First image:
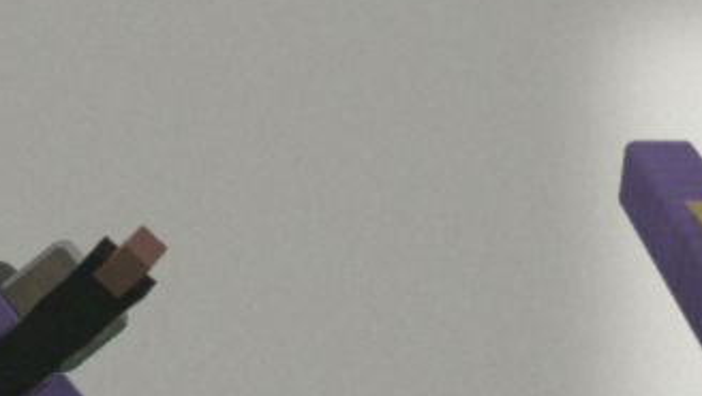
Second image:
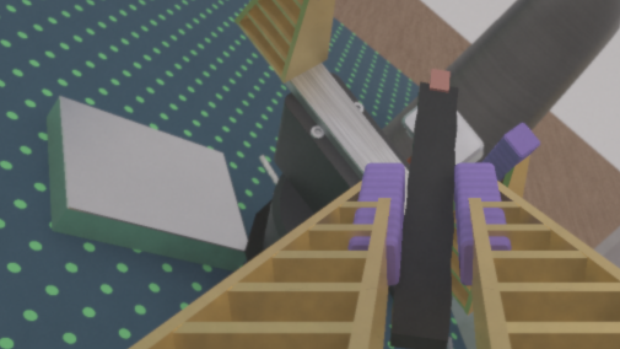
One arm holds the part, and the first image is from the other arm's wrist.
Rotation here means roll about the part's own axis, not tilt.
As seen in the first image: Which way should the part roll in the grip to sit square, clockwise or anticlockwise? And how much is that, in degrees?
8 degrees clockwise

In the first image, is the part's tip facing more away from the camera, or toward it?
Toward

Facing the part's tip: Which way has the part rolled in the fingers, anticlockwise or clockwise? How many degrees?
8 degrees anticlockwise

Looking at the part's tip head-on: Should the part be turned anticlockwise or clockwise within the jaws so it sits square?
Clockwise
